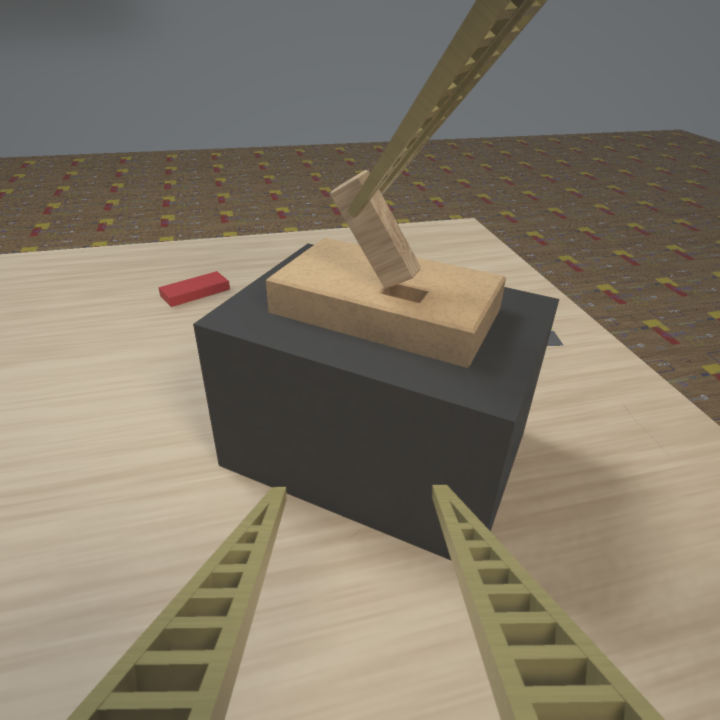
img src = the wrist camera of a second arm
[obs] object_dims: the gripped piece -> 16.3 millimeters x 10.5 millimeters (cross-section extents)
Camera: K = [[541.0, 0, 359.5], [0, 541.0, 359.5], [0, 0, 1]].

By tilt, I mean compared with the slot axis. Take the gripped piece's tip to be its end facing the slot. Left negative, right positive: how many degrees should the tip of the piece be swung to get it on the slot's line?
-33°
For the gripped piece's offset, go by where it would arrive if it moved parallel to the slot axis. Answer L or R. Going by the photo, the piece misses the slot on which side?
L
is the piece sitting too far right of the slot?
no
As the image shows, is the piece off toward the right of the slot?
No
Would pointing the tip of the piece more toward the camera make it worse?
Yes
